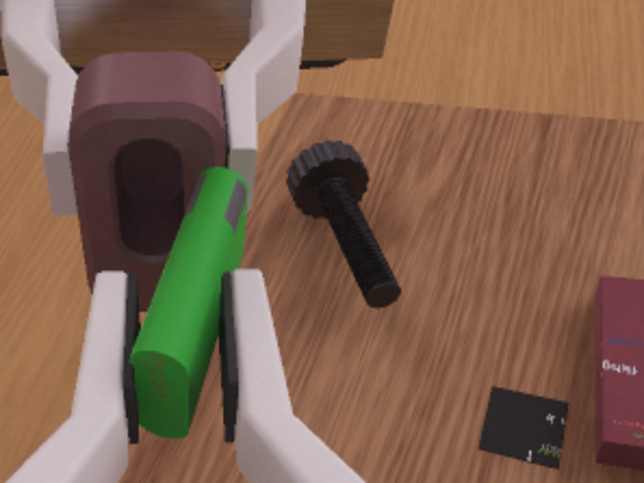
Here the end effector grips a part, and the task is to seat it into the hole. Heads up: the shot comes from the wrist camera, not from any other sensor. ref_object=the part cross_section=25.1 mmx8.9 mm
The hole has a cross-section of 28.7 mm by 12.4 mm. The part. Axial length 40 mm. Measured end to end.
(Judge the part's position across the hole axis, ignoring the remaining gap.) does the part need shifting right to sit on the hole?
no

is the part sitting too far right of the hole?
yes

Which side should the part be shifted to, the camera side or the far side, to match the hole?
The camera side, 2.1 mm.

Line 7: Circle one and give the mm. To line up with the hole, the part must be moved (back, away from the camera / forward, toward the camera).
Forward, toward the camera, 2.1 mm

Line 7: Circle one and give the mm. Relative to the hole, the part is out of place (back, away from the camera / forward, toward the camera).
Back, away from the camera, 2.1 mm

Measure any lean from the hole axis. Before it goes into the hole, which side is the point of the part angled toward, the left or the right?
It's angled toward the right.

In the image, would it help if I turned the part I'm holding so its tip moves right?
No

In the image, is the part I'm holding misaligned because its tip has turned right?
Yes

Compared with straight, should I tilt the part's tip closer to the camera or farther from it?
Farther from the camera.

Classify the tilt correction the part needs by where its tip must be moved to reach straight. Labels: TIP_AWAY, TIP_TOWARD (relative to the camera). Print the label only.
TIP_AWAY
